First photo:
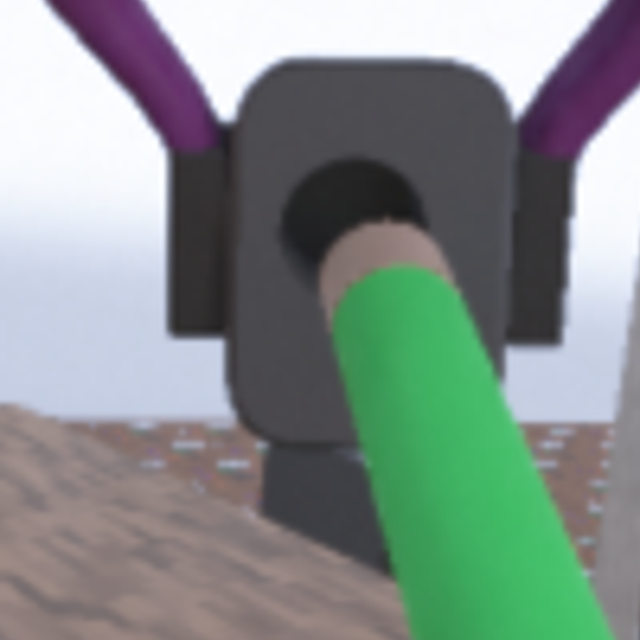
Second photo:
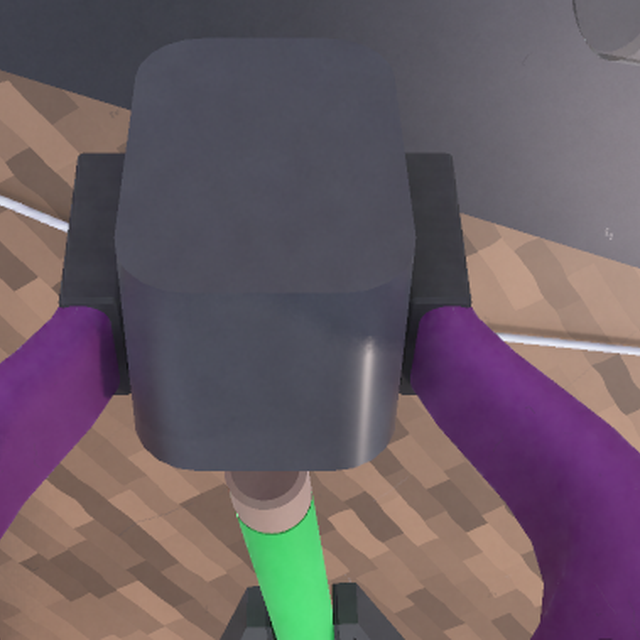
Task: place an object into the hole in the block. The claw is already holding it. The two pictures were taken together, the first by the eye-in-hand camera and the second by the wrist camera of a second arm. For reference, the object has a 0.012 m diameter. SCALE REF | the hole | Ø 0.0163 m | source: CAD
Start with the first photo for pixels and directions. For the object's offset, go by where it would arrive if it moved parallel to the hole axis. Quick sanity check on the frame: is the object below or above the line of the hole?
Below
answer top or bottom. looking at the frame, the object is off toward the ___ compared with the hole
bottom
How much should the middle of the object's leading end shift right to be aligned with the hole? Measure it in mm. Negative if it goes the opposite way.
-1.8
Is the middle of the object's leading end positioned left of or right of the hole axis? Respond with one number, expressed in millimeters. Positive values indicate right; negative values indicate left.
1.8
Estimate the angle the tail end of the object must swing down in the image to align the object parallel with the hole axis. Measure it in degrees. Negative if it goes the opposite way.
-14.5
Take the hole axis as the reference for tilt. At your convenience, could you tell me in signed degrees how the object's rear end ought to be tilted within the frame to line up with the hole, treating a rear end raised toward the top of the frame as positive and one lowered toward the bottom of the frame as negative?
+14.5°
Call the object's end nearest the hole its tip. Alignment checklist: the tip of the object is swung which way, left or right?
left
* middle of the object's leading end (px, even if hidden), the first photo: (381, 277)
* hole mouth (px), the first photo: (353, 231)
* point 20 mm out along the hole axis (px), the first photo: (360, 253)
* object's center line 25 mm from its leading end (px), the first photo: (422, 391)
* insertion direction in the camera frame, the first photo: [0.09, -0.20, 0.98]
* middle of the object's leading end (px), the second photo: (265, 466)
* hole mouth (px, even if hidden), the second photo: (250, 352)
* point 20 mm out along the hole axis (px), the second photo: (251, 448)
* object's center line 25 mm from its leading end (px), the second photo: (279, 525)
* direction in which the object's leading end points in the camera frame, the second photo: [-0.09, -0.56, -0.82]
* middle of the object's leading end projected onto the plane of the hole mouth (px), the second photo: (265, 343)
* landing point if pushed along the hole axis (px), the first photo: (369, 245)
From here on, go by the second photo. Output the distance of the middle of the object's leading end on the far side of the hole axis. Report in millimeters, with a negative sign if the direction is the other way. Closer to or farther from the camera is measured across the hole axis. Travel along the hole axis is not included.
1.5
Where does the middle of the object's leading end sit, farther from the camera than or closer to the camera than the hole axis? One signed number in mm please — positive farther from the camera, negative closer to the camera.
1.5
